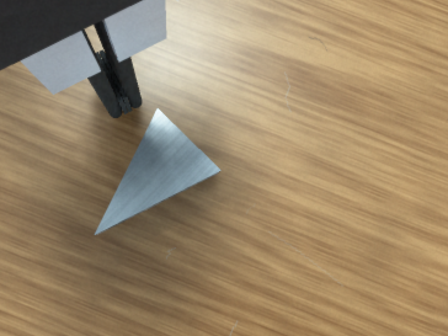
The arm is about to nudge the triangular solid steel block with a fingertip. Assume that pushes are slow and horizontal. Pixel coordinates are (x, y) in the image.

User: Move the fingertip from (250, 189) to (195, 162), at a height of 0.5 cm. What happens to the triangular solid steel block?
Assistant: It slides, and turns counterclockwise by about 25° (seen from above).
